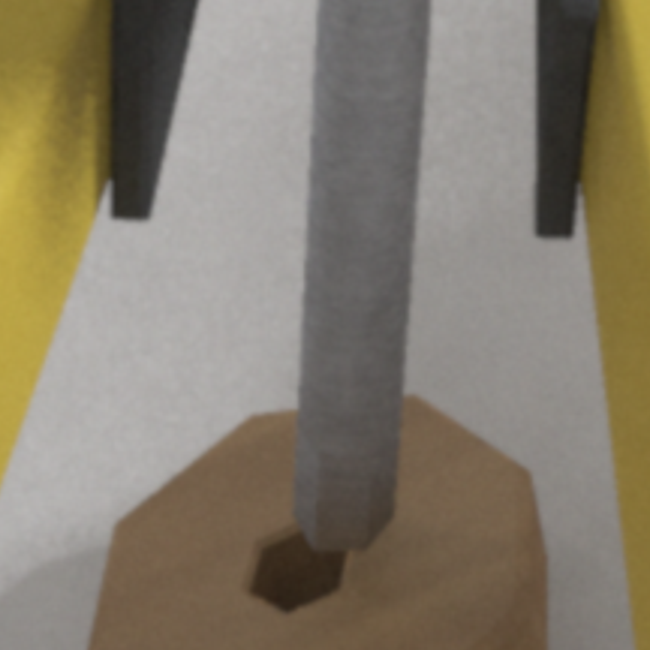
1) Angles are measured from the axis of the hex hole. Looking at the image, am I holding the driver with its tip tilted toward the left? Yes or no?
Yes
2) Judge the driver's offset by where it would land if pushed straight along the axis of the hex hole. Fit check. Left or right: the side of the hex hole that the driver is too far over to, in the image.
Right
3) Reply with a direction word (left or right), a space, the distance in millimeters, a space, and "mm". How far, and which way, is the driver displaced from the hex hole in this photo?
right 4 mm
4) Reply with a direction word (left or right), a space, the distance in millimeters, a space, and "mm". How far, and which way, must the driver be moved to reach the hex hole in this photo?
left 4 mm
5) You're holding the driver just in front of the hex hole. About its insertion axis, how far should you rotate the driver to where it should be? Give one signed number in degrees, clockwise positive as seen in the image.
-22°
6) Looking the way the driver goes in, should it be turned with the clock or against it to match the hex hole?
Against it
